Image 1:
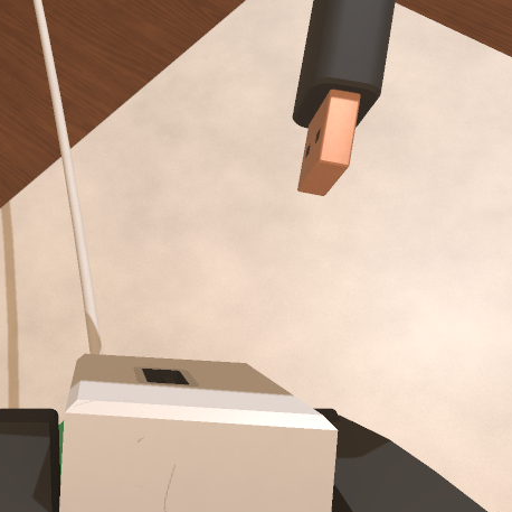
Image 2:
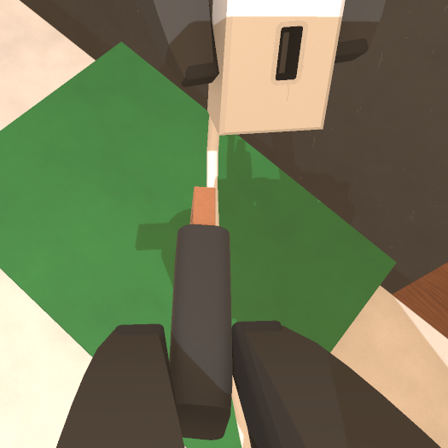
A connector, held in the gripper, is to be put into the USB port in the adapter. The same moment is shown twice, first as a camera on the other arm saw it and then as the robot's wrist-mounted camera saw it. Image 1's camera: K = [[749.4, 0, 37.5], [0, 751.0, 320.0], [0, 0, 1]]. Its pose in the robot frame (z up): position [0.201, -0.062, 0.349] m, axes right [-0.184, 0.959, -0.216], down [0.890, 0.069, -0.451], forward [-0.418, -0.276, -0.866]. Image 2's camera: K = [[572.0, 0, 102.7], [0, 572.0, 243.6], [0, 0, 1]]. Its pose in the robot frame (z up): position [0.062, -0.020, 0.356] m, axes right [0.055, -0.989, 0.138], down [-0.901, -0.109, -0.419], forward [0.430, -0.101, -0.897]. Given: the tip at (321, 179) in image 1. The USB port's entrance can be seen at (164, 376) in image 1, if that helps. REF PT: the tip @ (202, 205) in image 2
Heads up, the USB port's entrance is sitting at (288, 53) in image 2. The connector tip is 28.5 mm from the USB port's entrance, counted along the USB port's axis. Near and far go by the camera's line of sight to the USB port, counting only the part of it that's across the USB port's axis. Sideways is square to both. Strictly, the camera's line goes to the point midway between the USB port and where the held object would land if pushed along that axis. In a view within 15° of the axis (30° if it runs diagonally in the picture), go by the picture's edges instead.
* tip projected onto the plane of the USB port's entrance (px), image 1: (307, 363)
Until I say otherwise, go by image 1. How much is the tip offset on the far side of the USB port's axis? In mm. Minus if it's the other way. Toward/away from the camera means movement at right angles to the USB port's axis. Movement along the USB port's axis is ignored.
27.7
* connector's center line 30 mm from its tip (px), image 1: (350, 9)
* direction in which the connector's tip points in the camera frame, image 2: [0.12, -0.77, 0.62]
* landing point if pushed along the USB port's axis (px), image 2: (184, 150)
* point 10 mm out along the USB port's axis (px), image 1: (169, 298)
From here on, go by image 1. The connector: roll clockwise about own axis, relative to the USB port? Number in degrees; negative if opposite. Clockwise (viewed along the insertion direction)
1.6
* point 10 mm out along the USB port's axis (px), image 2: (301, 66)
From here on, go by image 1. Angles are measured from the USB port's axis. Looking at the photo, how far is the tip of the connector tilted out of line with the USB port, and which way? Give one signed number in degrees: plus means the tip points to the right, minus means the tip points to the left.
-5.9°
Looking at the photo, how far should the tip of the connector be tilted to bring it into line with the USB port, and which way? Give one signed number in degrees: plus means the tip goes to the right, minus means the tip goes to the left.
5.9°
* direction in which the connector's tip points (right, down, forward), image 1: [-0.23, 0.96, -0.19]
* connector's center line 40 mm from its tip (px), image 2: (198, 370)
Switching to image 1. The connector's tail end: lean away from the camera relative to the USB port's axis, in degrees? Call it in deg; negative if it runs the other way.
17.8
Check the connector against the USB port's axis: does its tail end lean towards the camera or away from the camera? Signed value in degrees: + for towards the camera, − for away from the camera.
-17.8
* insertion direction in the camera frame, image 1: [-0.05, 1.00, 0.08]
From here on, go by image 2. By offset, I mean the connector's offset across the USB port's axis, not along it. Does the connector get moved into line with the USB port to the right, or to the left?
right
